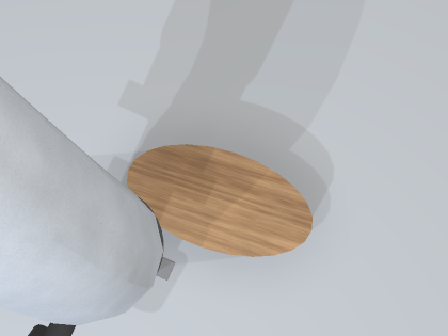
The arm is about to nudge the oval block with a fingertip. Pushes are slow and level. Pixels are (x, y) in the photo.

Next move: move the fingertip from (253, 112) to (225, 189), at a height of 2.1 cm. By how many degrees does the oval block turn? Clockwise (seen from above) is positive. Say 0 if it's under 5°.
0
